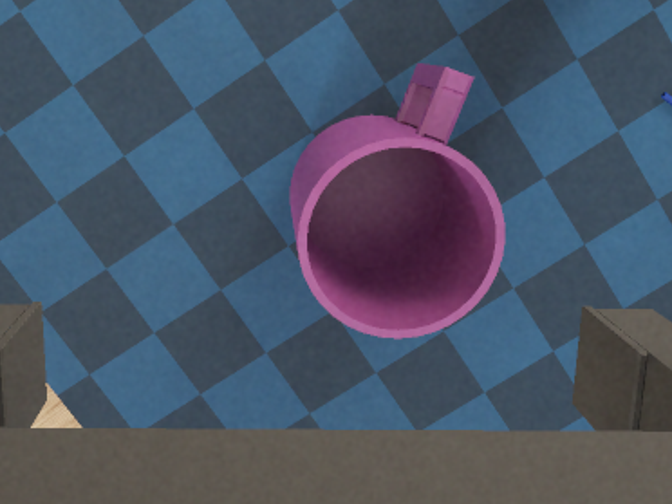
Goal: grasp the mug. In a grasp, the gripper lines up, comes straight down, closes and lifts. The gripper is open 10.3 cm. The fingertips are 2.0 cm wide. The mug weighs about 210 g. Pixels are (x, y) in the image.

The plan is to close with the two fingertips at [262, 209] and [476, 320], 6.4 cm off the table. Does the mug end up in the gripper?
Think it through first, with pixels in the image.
Way in: clear.
The fingers overlap it by 2.2 cm from their tips.
Width at the pads: 7.5 cm
Once gripped, the pads press on it about 10° from head-on.
Weight: about 210 g
Center of mass: [385, 199], 2.6 cm horizontally from the middle of where it's gripped
The pads can hold that.
Answer: Yes
